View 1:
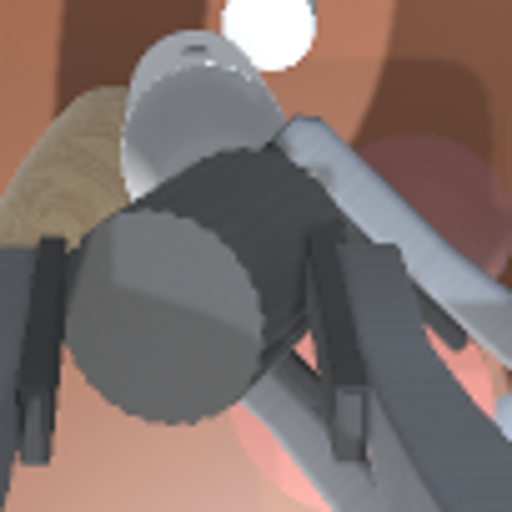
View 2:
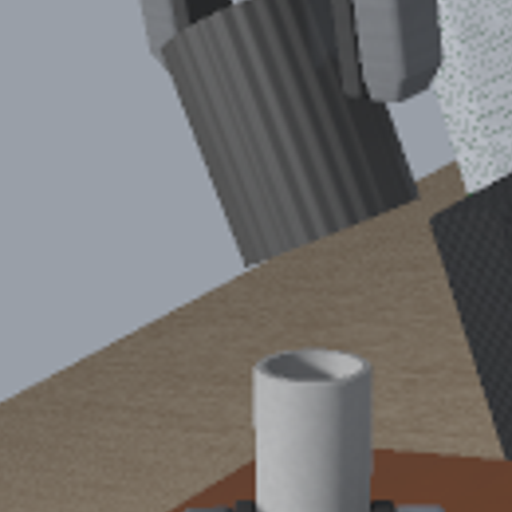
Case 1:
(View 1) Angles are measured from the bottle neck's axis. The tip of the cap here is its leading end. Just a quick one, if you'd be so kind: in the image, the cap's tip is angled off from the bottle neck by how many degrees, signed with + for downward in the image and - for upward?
-6.9°
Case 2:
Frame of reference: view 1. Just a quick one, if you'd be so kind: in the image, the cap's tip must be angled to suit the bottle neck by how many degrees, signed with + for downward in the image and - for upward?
+6.9°
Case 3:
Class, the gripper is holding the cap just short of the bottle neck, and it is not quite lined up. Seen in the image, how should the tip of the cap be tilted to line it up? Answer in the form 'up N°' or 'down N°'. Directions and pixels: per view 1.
down 6.9°
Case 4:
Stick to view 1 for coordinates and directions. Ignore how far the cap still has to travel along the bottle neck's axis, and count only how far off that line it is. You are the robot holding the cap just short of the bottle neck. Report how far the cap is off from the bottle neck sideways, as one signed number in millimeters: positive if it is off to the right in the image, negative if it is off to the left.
+2 mm
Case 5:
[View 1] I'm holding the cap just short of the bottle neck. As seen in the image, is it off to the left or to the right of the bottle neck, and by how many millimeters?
To the right, 2 mm
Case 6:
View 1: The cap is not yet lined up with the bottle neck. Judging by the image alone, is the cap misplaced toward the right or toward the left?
Toward the right
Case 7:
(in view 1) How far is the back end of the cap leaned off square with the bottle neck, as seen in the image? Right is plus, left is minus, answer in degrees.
-23.0°
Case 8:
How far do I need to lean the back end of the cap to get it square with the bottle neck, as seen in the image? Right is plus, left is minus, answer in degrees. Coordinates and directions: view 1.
23.0°
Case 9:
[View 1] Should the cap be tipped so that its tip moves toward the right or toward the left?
Its tip should move toward the left.
